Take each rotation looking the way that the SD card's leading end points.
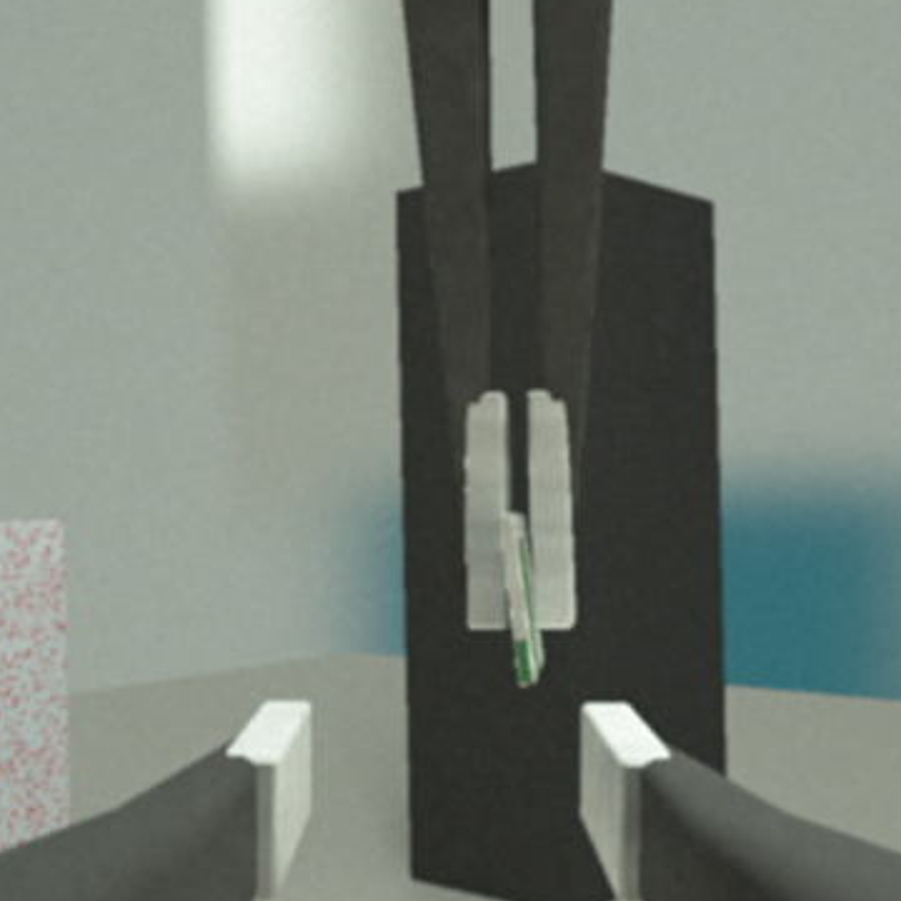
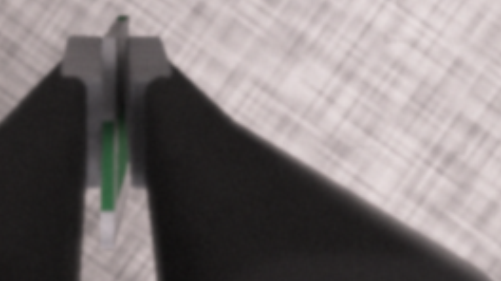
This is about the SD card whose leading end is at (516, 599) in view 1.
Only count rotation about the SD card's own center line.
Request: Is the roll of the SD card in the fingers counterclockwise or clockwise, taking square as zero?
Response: Clockwise
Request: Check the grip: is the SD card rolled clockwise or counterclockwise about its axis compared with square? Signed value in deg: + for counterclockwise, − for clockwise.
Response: -6
